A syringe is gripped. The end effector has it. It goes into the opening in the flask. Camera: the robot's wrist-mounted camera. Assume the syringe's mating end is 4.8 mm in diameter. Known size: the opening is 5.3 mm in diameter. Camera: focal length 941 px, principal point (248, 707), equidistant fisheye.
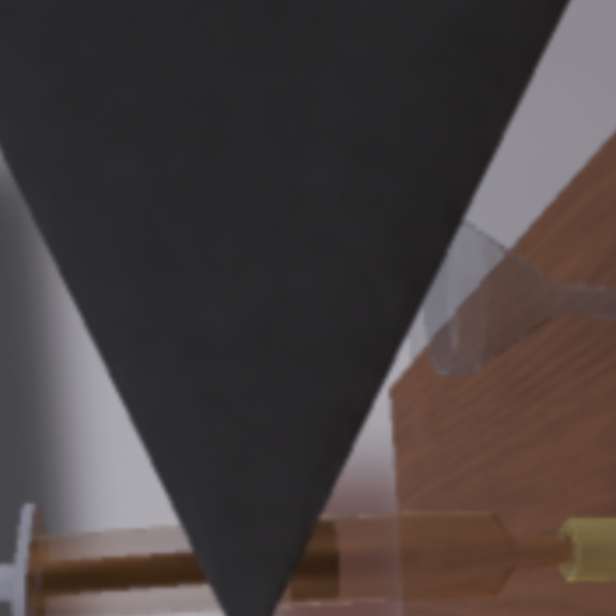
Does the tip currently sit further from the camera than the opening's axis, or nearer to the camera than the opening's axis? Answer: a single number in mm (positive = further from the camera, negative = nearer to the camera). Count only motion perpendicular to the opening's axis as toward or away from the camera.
-0.1
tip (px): (565, 551)
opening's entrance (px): (566, 551)
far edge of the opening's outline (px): (559, 551)
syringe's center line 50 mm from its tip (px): (210, 567)
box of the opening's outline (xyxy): [559, 532, 572, 569]
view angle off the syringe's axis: 69.0°
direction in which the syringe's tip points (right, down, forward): [1.00, -0.06, 0.02]
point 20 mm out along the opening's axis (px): (430, 555)
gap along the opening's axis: 0.2 mm
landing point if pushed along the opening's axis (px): (566, 551)
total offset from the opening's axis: 0.1 mm
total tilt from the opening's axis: 0.1°
